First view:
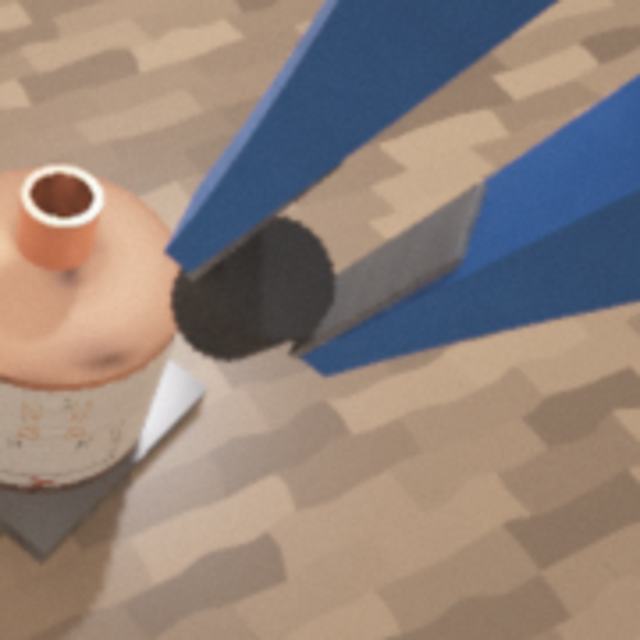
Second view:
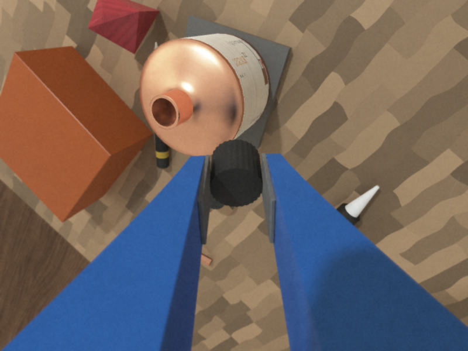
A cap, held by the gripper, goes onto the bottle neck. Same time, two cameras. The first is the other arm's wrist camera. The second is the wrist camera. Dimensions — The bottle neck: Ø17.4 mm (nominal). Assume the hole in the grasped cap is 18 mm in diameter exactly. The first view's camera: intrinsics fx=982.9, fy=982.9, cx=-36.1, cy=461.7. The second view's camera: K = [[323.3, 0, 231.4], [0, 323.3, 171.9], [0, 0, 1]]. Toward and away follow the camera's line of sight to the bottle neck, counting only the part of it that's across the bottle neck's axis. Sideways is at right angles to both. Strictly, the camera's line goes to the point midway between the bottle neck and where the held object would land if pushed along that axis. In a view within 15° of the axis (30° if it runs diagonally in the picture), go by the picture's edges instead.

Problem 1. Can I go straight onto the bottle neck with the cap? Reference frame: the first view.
No. Swing the cap's rear end 19° left and 20° away from the camera, pivoting on its leading end. Move the cap 36.3 mm left and 23.9 mm away from the camera. Then slide it straight on.
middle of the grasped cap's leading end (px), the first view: (222, 305)
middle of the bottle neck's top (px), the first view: (62, 195)
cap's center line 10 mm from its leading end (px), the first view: (250, 291)
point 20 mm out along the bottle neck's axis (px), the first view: (74, 118)
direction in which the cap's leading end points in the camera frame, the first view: [-0.25, 0.09, 0.96]
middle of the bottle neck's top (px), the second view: (163, 112)
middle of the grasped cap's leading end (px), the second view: (235, 159)
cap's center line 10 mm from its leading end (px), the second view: (236, 173)
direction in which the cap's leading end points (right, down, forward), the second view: [-0.01, -0.65, 0.76]
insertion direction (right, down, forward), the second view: [0.40, -0.41, 0.82]
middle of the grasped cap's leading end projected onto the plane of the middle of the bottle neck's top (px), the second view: (239, 154)
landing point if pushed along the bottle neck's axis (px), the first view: (215, 322)
